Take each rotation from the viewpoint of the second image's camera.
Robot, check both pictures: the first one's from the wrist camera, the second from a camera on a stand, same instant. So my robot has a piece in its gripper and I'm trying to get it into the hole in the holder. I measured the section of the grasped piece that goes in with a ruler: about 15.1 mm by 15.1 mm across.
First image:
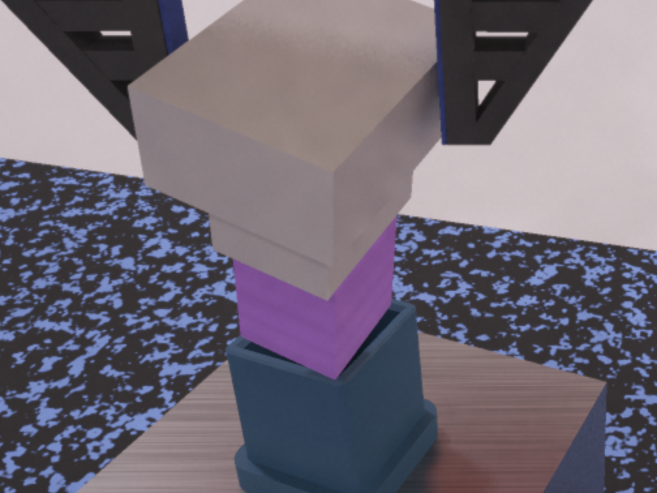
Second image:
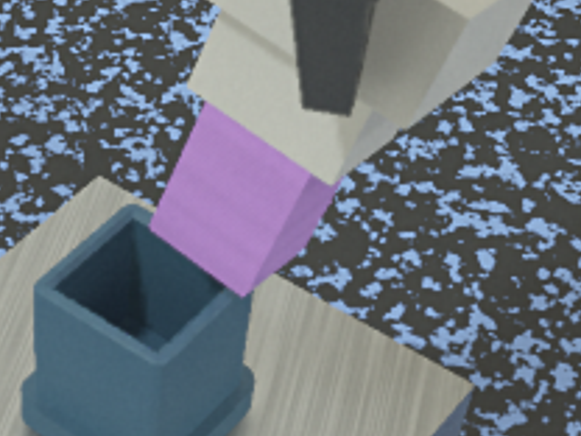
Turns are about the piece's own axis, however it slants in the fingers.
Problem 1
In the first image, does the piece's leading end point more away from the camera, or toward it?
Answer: Away
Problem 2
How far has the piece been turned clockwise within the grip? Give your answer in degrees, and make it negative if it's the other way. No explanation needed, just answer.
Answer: 23.0
